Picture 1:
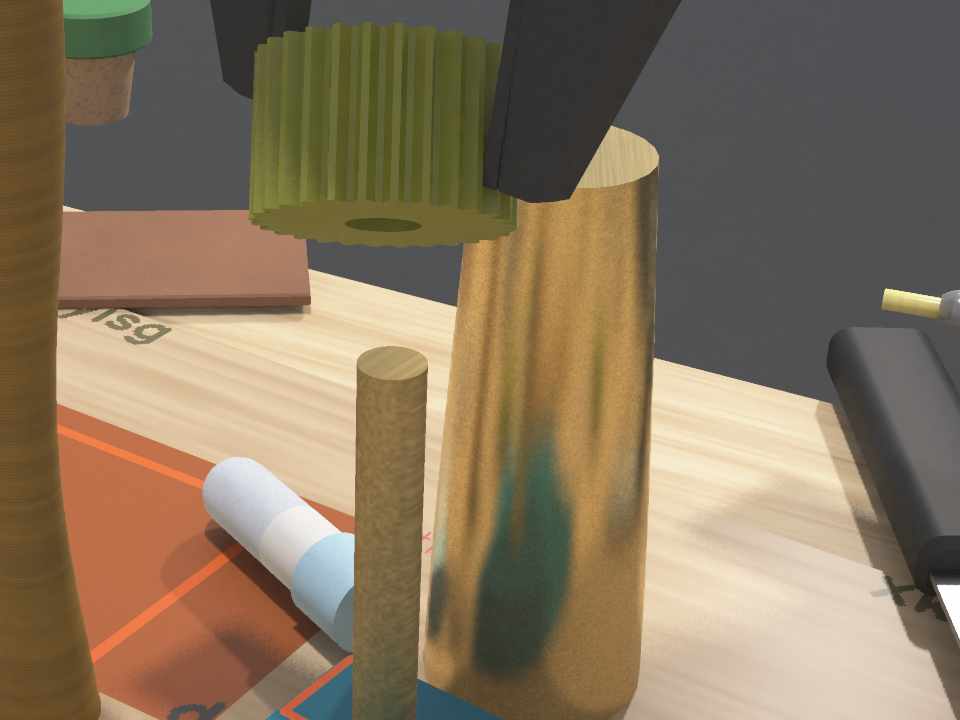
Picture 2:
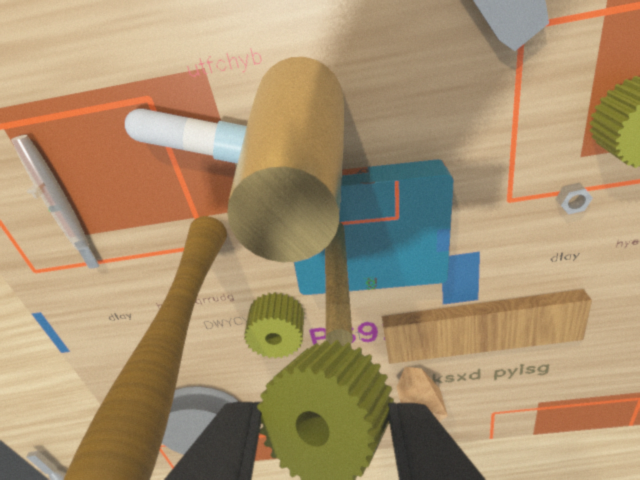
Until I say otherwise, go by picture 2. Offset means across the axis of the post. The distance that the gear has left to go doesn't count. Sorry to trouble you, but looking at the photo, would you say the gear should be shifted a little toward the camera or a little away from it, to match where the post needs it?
toward
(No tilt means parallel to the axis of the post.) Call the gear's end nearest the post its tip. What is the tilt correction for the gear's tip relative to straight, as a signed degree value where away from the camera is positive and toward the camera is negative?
-27.7°
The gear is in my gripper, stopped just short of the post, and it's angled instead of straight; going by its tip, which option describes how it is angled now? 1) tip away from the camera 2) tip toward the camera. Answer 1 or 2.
1
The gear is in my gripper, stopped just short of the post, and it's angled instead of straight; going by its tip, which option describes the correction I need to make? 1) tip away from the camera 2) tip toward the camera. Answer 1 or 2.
2
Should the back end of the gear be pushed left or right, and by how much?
Right, 21.1°
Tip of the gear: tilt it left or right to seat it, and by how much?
Left by 21.1°
